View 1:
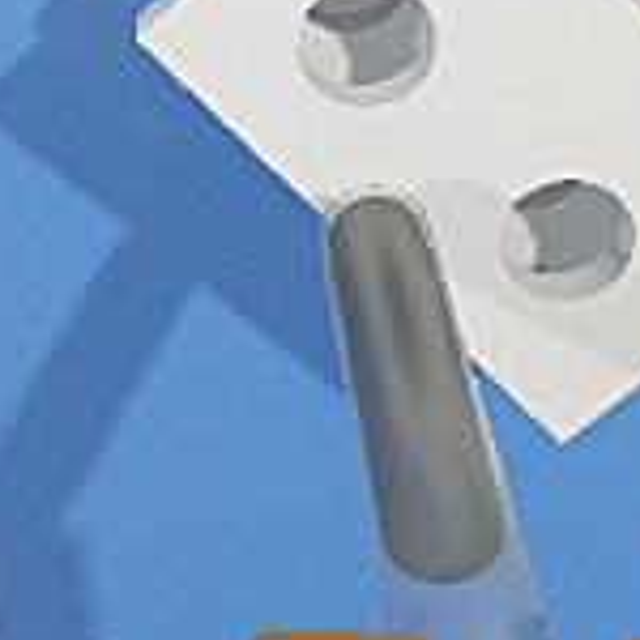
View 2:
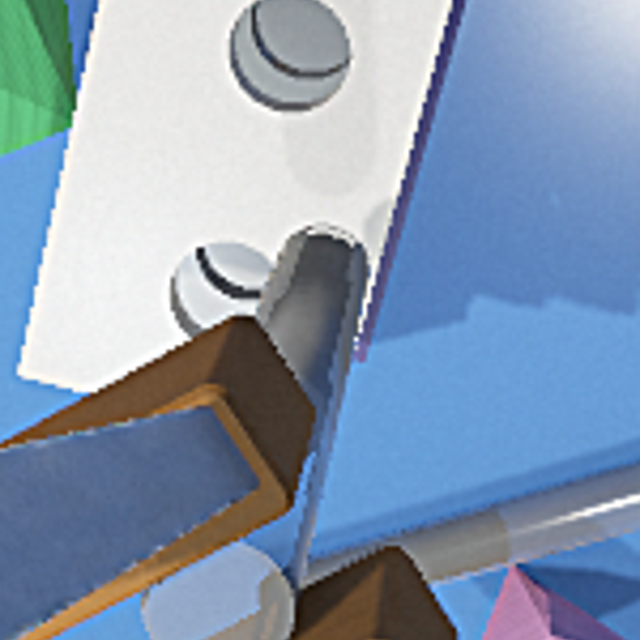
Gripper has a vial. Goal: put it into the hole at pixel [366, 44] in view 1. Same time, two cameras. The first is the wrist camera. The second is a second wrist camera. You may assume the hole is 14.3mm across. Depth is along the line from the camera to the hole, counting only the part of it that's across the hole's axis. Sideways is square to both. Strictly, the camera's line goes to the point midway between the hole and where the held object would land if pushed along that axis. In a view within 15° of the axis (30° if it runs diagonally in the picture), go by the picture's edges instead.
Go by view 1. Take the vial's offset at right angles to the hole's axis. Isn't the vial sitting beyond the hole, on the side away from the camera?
Yes
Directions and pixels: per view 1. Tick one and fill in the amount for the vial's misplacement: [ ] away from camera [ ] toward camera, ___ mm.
Away from camera, 14 mm
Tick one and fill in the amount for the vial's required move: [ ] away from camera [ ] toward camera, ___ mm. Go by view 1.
Toward camera, 14 mm
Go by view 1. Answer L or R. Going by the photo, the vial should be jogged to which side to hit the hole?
R
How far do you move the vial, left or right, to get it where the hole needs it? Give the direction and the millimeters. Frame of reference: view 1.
4 mm right
